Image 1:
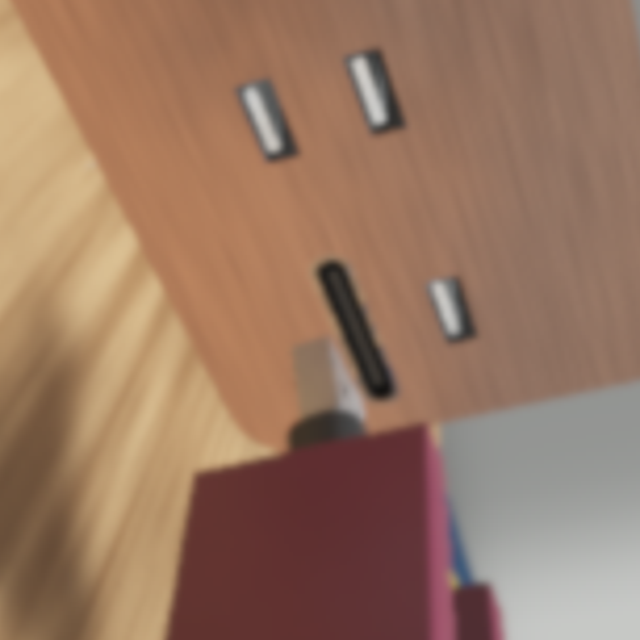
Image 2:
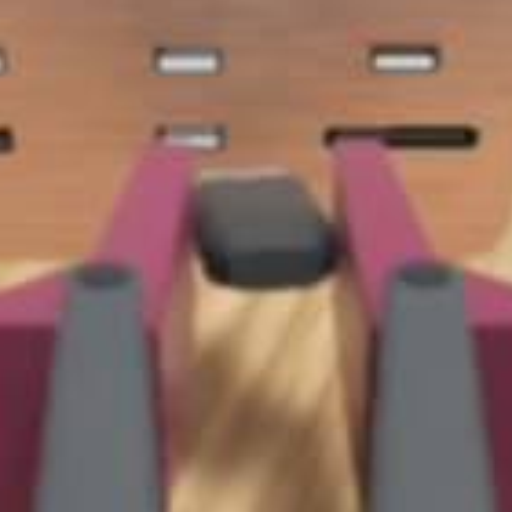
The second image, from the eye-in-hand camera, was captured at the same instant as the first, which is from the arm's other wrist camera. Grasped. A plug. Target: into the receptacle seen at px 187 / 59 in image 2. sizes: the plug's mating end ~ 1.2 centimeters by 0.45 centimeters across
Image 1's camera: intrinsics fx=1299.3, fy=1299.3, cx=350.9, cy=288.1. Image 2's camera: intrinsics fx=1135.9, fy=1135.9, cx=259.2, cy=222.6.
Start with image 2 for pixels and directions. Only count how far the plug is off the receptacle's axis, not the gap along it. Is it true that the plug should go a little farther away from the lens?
No
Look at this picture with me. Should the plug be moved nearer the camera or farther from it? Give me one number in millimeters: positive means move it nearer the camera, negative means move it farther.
+7.3 mm
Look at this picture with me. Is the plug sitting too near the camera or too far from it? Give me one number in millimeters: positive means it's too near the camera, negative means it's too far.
-7.3 mm
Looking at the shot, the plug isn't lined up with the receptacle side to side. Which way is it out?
Right
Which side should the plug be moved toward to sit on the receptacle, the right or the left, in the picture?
left
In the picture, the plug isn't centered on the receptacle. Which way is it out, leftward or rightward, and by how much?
Rightward, 11.4 mm
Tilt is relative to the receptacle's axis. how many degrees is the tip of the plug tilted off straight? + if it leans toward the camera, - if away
-7.1°
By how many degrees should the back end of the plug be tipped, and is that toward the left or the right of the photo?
5.4°, toward the left.
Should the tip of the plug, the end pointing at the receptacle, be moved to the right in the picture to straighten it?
Yes
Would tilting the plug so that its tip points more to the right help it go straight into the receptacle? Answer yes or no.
yes
